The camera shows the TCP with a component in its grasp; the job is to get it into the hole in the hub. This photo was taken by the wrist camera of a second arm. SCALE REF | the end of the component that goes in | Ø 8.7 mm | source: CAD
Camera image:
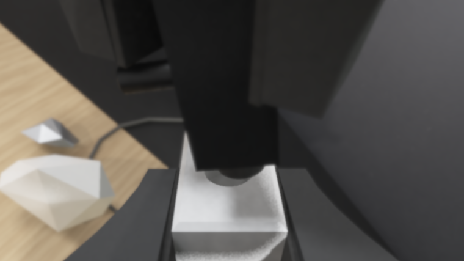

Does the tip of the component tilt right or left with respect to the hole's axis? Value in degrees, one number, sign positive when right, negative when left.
+9

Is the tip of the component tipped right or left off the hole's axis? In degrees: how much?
9 deg right

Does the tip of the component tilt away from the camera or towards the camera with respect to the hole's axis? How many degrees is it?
2 deg towards

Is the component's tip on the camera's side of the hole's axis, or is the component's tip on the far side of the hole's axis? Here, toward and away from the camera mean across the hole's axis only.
Camera's side

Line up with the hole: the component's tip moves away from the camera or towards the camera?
Away
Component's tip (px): [241, 163]
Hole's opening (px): [228, 168]
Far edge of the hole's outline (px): [229, 153]
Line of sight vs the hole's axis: 49 deg
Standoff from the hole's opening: 7.5 mm
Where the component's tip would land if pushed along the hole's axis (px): [239, 193]
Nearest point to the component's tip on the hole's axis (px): [229, 138]
